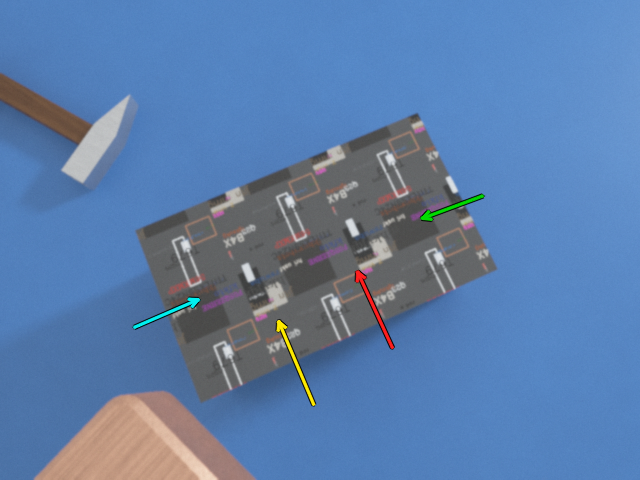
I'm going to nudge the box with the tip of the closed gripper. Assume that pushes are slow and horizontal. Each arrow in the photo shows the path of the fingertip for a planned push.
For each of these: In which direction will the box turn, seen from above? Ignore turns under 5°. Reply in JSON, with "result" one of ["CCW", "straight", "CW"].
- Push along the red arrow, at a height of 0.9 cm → {"result": "CCW"}
